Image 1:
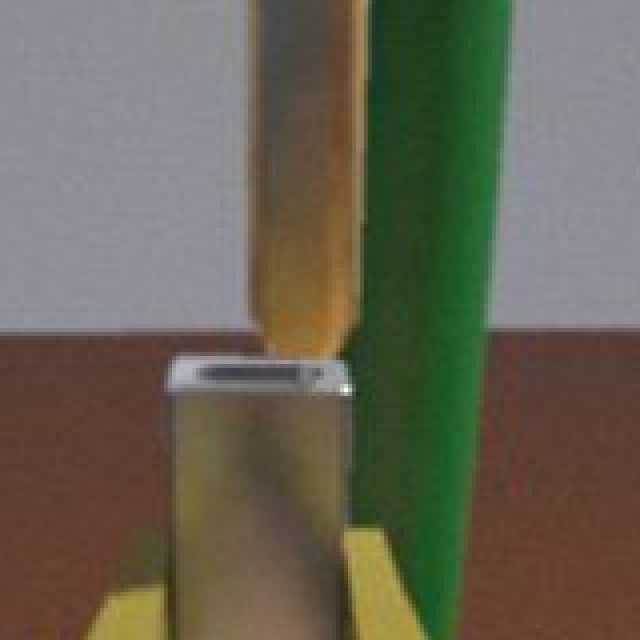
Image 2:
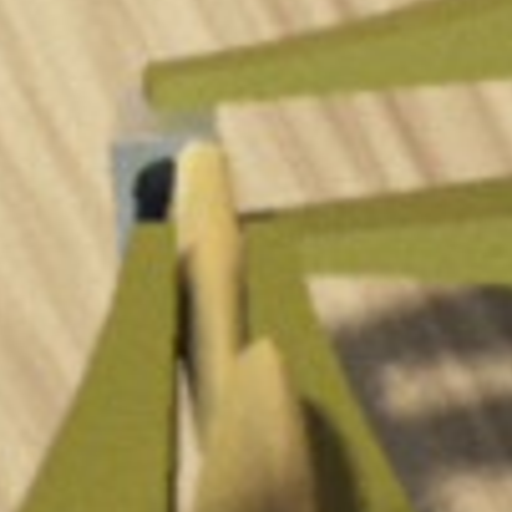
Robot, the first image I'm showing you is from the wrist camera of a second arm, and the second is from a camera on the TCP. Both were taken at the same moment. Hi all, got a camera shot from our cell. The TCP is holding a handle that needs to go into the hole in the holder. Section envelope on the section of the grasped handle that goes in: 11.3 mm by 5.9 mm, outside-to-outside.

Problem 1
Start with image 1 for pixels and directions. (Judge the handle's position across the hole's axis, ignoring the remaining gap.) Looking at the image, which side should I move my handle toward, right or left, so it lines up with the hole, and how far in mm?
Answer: Left, 5 mm
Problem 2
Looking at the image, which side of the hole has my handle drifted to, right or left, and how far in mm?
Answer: Right, 5 mm
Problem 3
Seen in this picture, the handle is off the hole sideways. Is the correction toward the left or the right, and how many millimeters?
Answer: Toward the left, 5 mm
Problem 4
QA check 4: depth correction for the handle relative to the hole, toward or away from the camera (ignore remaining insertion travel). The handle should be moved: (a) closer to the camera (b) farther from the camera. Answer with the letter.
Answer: b
